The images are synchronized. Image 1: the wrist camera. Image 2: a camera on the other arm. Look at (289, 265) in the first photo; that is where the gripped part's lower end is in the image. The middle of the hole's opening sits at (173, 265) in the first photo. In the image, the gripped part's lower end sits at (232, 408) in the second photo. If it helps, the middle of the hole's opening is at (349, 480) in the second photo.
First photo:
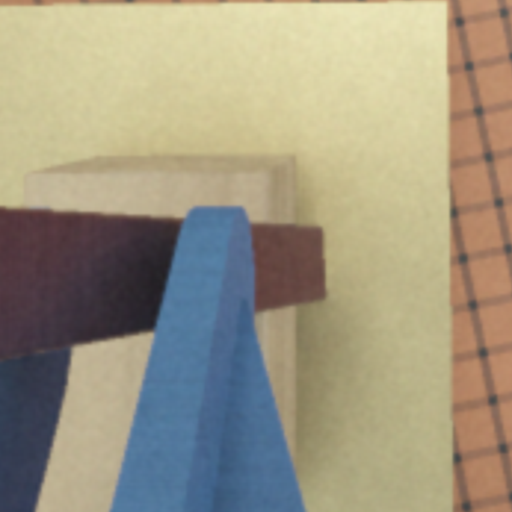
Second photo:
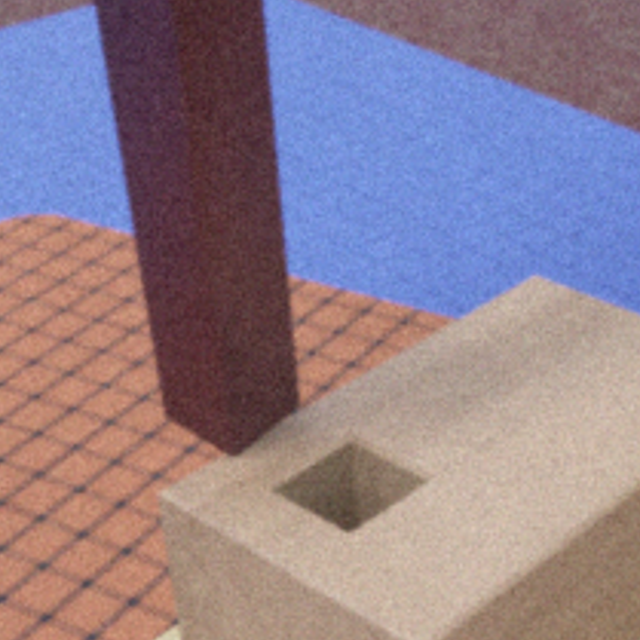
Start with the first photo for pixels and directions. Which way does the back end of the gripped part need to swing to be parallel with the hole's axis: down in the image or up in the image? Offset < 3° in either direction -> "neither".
Down
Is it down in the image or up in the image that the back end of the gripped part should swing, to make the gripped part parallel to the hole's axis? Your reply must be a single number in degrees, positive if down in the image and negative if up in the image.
+7
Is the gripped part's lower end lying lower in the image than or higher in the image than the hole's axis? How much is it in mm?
0.3 mm higher
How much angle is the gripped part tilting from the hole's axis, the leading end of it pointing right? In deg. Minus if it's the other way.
+9
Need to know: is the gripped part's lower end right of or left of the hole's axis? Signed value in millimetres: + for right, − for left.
+16.2
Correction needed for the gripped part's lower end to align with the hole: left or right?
Left
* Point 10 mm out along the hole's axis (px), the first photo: (158, 276)
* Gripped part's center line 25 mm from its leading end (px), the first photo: (234, 268)
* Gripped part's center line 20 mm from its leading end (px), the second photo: (212, 251)
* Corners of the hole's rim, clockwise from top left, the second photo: (270, 485), (350, 436), (429, 476), (349, 528)
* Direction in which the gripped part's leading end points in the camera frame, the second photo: [0.01, 0.74, 0.67]
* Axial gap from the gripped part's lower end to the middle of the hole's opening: 1.5 mm
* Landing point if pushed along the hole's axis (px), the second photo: (234, 421)
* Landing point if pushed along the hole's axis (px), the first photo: (290, 263)
